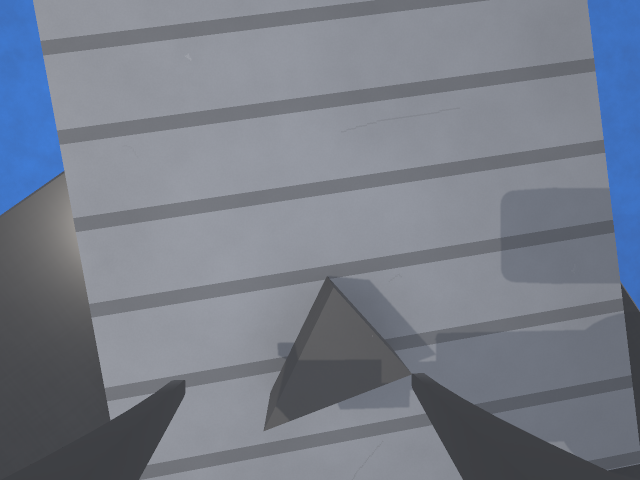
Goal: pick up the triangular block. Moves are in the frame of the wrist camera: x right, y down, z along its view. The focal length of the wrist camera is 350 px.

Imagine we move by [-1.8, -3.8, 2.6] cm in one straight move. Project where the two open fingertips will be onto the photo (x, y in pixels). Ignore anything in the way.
[167, 273] and [356, 270]

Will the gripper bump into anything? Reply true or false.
false

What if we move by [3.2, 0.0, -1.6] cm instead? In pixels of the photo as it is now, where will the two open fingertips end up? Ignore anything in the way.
[268, 408] and [523, 399]

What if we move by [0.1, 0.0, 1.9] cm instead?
[204, 367] and [401, 362]
